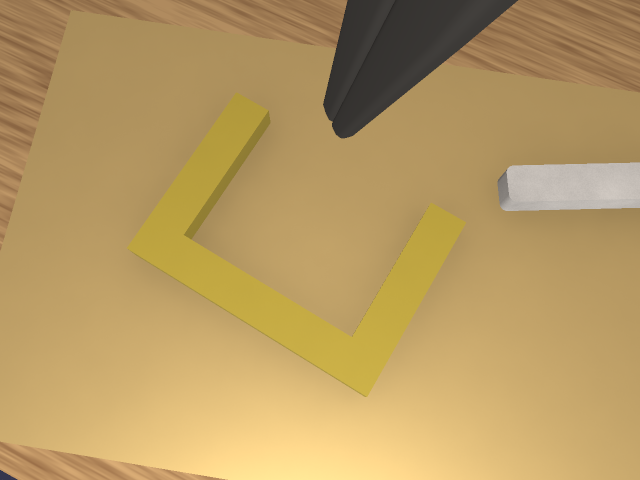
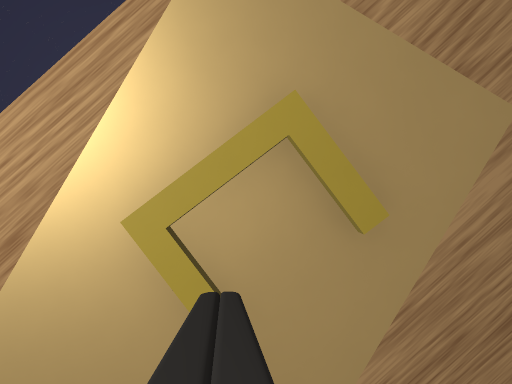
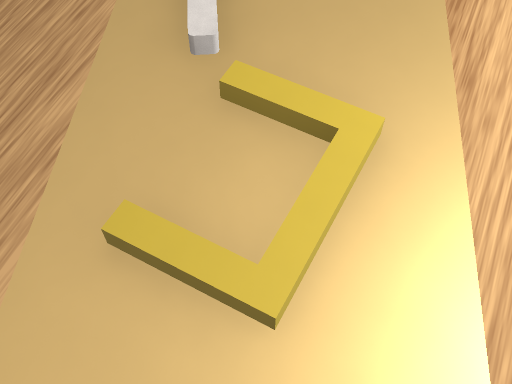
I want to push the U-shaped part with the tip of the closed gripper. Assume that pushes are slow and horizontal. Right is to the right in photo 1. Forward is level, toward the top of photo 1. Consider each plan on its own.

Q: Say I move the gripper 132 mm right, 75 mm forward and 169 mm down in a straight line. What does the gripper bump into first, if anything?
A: Nothing

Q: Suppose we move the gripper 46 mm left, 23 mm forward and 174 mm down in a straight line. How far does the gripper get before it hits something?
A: All the way

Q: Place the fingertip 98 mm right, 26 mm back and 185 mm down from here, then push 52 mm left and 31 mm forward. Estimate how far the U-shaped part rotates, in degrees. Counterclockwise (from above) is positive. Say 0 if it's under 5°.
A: 8

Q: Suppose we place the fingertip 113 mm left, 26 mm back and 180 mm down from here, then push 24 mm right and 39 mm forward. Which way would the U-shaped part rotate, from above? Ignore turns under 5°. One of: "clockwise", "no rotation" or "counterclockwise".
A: clockwise

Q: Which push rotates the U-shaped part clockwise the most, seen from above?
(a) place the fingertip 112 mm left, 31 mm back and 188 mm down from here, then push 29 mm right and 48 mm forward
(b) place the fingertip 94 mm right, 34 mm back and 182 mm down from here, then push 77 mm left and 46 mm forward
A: (a)

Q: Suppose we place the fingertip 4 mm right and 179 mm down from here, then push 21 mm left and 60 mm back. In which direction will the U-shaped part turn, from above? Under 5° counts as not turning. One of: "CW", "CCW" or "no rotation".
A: CW

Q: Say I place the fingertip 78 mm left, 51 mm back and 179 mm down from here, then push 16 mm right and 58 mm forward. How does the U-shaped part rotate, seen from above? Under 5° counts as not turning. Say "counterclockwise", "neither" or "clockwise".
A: clockwise
